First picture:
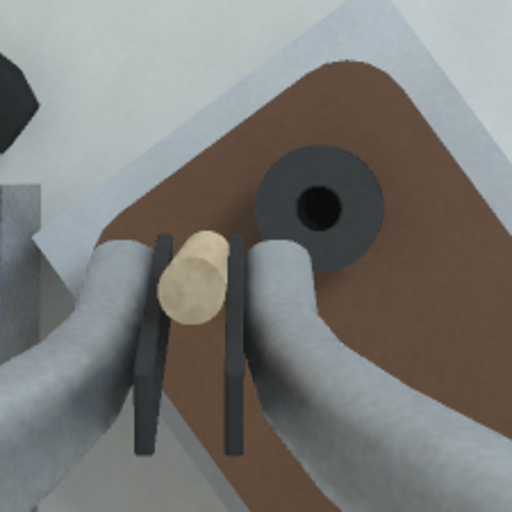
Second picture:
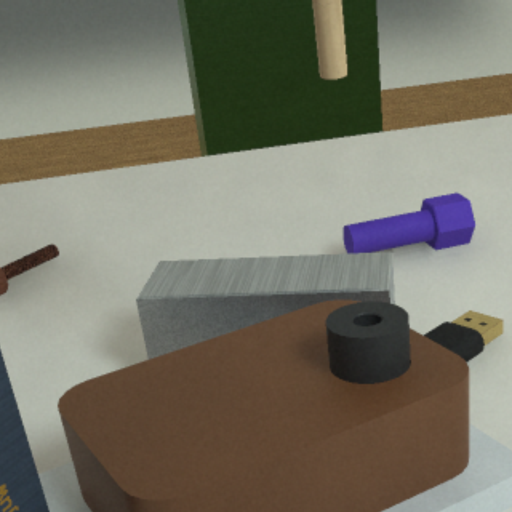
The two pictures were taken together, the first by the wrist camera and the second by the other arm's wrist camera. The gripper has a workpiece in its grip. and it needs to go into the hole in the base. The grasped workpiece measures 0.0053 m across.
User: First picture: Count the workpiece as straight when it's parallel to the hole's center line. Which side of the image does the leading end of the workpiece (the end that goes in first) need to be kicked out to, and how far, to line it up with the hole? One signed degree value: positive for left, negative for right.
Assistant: -6°
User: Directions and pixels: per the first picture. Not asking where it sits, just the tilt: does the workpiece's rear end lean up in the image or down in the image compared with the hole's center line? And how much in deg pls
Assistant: 0°
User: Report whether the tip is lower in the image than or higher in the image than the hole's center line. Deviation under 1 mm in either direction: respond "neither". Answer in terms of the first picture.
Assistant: lower
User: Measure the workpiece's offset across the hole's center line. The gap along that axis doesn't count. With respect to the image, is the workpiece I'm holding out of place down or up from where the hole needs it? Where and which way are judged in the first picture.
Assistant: down
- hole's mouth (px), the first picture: [318, 209]
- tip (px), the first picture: [206, 255]
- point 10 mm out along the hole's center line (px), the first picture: [314, 210]
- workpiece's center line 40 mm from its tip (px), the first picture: [194, 284]
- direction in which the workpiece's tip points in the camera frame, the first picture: [0.00, -0.02, 1.00]
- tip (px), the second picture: [333, 74]
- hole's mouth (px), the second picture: [367, 319]
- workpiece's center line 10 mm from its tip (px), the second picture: [328, 19]
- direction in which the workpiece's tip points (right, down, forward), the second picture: [0.08, 0.79, 0.61]
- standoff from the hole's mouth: 47 mm
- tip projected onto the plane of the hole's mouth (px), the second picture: [350, 300]
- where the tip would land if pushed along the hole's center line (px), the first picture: [248, 238]
